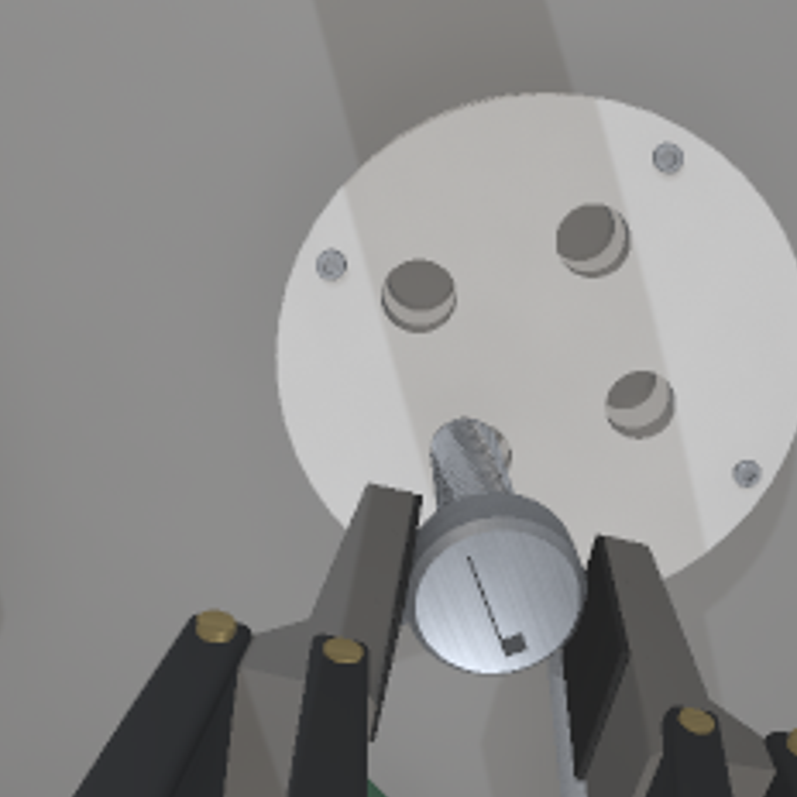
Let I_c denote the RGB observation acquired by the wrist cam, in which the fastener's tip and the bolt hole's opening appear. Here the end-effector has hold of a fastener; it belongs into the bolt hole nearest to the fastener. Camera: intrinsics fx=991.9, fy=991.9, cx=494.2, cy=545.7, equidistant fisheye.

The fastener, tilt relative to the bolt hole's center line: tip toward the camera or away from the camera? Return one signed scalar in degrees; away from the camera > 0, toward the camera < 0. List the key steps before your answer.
If it were straight, the fastener would be seen about 21° from end-on
It's seen about 22° from end-on
Its tail end leans 22 - 21 = 1° away from the camera, so its tip points toward the camera
Final answer: -1
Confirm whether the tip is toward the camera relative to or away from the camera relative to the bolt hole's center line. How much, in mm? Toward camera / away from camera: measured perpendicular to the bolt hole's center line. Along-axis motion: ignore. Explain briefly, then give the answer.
Tip at [464, 449], bolt hole at [475, 457]
Gap along the axis ≈ 8.3 mm
Pushed straight in, it lands at [463, 436]
Its miss has a component of 21.4 px toward the camera
Scale that way ≈ 3.97 px/mm
Offset = 21.4 / 3.97 = 5.4 mm
Final answer: 5.4 mm toward
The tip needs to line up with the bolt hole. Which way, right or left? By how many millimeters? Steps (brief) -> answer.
Tip at [464, 449], bolt hole at [475, 457]
Gap along the axis ≈ 8.3 mm
Pushed straight in, it lands at [463, 436]
Its miss has a component of 11.0 px left
Scale that way ≈ 4.25 px/mm
Offset = 11.0 / 4.25 = 2.6 mm
Final answer: 2.6 mm right
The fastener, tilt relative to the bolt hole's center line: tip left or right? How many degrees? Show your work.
Tip at [464, 449]
50 mm back along its center line: [486, 551]
If it were straight, that would be at [470, 547]
The difference has a component of 15.8 px right
At about 5.53 px/mm, that's 15.8 / 5.53 = 2.9 mm
Its tail end leans asin(2.9 / 50) = 3° that way, so its tip points left
Final answer: 3 deg left
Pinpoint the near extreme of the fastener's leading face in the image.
[461, 419]
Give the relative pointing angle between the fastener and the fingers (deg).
6
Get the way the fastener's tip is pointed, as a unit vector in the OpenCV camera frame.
[-0.11, -0.46, 0.88]
